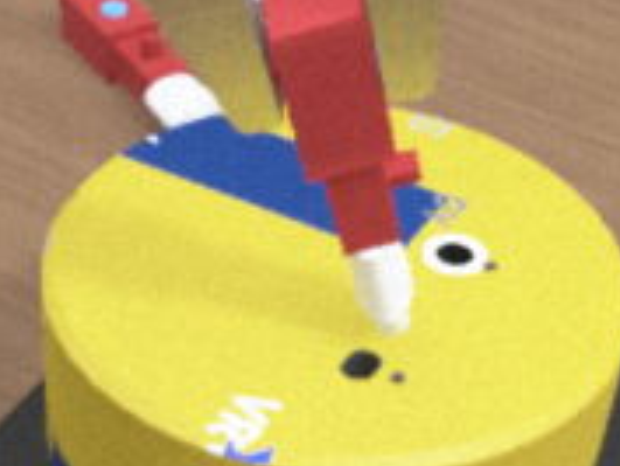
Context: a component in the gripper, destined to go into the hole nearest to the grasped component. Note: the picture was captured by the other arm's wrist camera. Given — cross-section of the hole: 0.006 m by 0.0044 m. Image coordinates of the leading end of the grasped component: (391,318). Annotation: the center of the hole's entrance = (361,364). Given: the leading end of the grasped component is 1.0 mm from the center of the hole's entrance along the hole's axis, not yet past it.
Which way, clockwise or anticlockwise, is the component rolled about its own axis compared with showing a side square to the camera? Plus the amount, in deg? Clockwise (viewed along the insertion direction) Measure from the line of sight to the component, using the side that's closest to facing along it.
Can't tell exactly from this view: somewhere between 24° clockwise and 4° anticlockwise. A closer look or another angle would help.
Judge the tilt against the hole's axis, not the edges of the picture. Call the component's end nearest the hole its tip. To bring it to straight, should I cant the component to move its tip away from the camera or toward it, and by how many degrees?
Tip toward the camera, 16°
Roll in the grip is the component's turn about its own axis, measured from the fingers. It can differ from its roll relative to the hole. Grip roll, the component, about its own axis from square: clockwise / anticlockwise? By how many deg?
Unclear from this view: somewhere between 20° clockwise and 8° anticlockwise. I'd look again from closer, or from another side.
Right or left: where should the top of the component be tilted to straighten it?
right
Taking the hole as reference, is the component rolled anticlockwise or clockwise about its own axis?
Anticlockwise
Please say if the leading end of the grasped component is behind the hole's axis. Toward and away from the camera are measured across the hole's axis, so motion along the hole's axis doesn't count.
Yes
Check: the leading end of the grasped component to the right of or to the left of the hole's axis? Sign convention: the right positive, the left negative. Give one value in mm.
3.0
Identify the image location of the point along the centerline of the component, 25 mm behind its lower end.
(358,185)
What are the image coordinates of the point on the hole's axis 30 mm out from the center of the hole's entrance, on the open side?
(388,155)
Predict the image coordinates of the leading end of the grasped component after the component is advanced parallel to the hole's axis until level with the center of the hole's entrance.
(390,325)
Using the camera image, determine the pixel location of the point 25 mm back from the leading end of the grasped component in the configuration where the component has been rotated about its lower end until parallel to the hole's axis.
(416,146)
